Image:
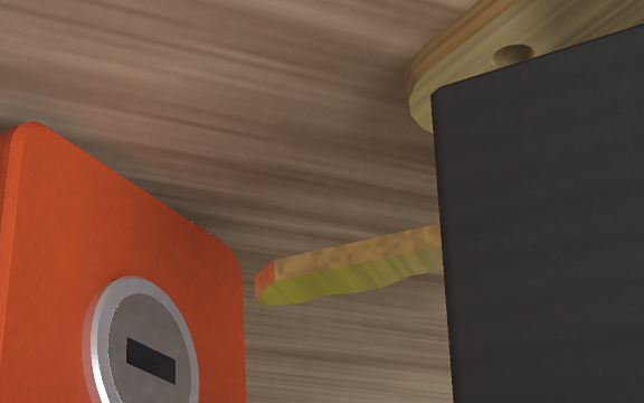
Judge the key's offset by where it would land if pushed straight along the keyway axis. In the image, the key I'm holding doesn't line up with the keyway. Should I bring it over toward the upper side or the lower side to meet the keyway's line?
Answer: lower
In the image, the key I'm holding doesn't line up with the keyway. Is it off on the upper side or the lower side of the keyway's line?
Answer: upper
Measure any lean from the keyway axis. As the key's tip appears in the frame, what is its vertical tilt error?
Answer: Tip tilted up
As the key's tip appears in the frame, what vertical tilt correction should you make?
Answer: Tip tilted down
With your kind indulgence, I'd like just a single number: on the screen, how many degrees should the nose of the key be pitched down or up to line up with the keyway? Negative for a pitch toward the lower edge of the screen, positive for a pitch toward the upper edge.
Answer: -5°
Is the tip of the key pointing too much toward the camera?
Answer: Yes
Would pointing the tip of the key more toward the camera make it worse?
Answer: Yes
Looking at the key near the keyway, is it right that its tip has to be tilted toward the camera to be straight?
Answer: No
